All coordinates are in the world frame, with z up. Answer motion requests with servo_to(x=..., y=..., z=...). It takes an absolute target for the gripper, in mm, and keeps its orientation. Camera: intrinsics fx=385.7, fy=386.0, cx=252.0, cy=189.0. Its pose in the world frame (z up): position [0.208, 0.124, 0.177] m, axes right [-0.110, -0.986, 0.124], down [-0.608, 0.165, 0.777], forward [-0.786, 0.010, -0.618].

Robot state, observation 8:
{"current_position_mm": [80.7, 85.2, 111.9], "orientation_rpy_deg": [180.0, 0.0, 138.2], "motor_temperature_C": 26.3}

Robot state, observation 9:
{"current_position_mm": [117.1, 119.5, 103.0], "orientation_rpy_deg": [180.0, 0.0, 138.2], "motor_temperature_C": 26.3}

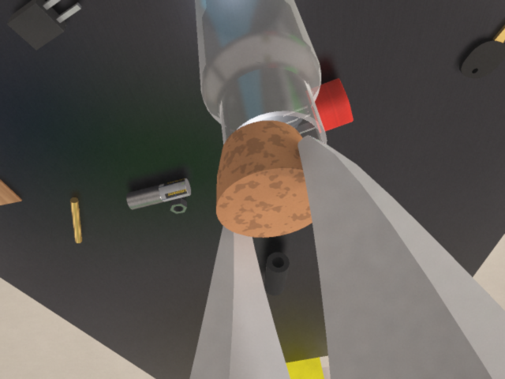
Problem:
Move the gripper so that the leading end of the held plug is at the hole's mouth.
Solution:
servo_to(x=109.9, y=114.6, z=97.1)
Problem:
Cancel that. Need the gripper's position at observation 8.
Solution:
[80.7, 85.2, 111.9]
